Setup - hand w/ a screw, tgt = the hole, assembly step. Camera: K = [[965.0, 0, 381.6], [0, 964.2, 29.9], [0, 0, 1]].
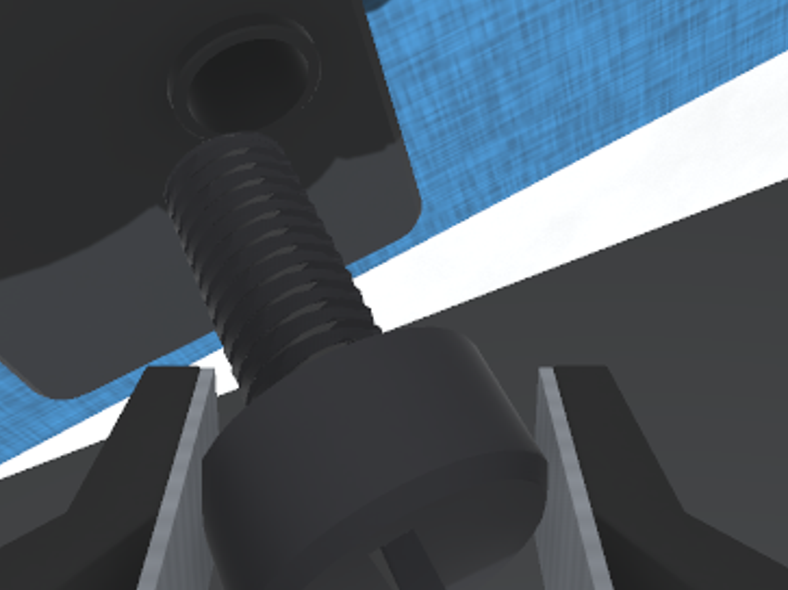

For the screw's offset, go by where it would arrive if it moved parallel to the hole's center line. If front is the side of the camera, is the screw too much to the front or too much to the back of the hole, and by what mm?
Too much to the front, 1.3 mm.

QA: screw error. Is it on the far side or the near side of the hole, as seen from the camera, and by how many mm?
Near side, 1.3 mm

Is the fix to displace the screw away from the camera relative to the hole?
Yes

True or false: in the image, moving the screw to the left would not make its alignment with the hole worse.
False

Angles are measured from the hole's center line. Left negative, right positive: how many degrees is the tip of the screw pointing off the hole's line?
-2.9°

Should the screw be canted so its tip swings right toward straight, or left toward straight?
Right

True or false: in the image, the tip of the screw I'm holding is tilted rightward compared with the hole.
False
